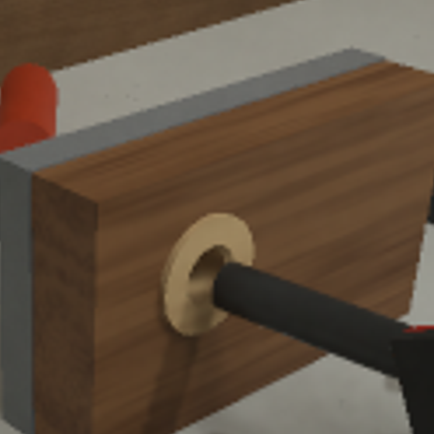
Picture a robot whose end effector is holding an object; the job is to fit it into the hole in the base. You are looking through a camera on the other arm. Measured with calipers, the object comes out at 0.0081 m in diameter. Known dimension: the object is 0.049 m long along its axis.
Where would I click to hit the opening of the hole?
(210, 276)
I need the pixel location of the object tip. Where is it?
(226, 284)
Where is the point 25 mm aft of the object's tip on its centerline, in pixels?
(364, 337)
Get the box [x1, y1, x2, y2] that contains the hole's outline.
[191, 250, 229, 301]
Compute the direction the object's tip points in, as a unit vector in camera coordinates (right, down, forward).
[-0.73, -0.37, 0.58]
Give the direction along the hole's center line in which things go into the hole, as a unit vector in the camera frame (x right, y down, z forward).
[-0.64, -0.42, 0.65]
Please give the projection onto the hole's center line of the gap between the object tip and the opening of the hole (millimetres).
3.5 mm
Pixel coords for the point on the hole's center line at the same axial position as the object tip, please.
(226, 283)
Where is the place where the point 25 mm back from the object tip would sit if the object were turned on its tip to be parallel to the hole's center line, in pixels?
(352, 344)
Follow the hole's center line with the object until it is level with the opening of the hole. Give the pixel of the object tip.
(210, 277)
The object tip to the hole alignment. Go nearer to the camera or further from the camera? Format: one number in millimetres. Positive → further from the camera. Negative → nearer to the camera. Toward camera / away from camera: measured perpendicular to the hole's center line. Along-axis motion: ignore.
-0.1
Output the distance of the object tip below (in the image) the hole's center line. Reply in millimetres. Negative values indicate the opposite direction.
0.1
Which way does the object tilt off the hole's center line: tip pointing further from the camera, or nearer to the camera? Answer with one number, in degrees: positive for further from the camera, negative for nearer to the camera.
-6
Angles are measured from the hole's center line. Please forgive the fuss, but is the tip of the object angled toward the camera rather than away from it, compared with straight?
Yes
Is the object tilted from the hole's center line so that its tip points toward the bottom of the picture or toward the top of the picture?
Down
